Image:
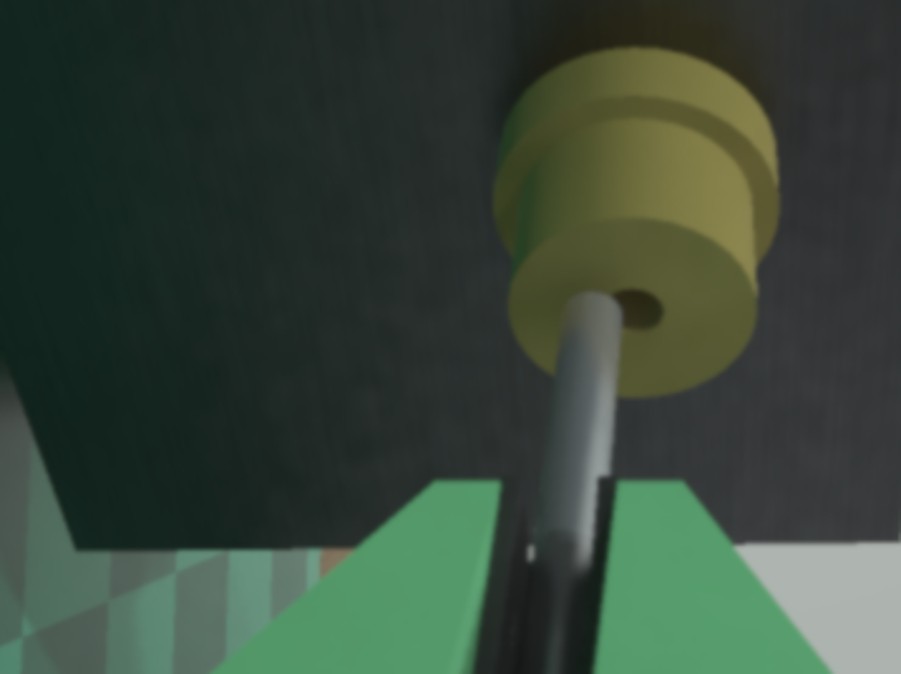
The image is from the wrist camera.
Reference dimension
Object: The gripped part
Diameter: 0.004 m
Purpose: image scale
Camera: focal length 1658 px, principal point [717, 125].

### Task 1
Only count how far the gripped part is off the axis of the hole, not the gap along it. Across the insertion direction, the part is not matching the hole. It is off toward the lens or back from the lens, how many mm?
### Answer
Toward the lens, 1.0 mm.
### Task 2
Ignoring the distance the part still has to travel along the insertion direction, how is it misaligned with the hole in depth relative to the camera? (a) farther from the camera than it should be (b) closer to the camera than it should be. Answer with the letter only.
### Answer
b
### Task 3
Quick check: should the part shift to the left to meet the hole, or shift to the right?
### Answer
It should shift to the right.
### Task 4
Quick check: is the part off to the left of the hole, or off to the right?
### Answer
It's off to the left.
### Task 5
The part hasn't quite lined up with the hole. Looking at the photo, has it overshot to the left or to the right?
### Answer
It has overshot to the left.
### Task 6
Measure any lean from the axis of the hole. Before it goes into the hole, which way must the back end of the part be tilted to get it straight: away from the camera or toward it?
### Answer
The back end must be tilted 4° away from the camera.
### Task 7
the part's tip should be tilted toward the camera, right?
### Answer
yes
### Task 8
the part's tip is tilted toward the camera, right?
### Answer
no
